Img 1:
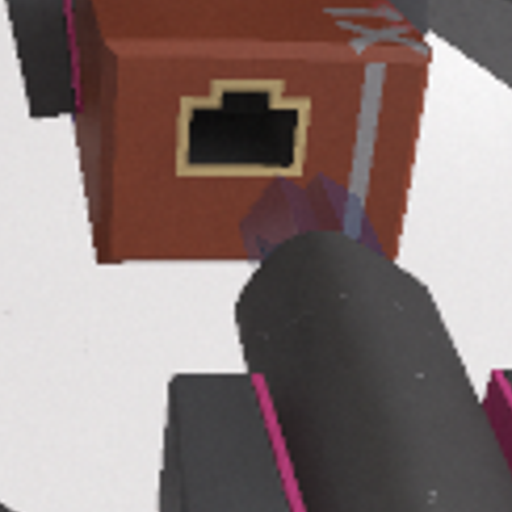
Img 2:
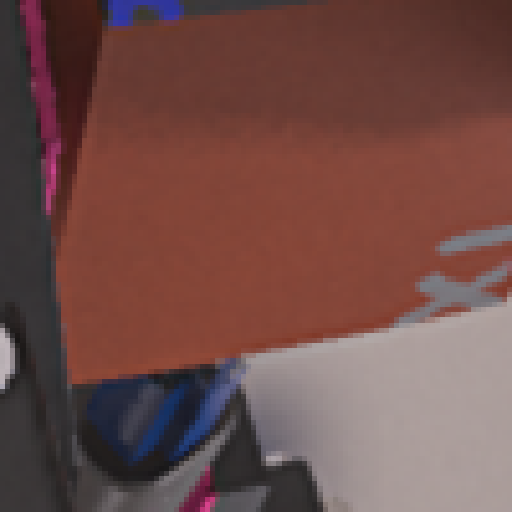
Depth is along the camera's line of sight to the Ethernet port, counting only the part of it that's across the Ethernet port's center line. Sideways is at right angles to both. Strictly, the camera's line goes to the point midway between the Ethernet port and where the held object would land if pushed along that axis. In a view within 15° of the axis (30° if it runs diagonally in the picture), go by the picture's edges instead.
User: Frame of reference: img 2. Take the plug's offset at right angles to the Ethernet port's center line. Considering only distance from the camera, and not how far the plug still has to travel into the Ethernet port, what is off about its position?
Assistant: It is too far from the camera

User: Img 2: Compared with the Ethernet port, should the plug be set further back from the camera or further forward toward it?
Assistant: Further forward

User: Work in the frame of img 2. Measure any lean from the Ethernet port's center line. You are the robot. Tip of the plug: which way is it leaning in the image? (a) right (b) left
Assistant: a

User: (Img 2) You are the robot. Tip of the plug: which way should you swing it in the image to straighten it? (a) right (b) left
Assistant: b

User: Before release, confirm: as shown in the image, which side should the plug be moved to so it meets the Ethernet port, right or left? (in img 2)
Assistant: Left

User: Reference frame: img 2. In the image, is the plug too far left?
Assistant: No
